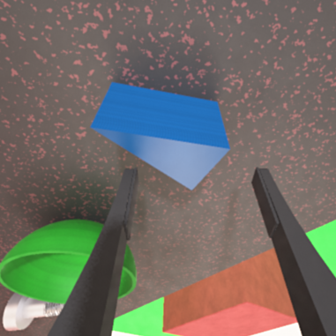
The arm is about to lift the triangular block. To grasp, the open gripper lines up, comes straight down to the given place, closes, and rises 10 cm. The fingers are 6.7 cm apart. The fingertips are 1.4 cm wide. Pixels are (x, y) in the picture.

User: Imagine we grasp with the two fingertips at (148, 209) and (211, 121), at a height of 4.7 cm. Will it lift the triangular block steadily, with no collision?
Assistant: No.
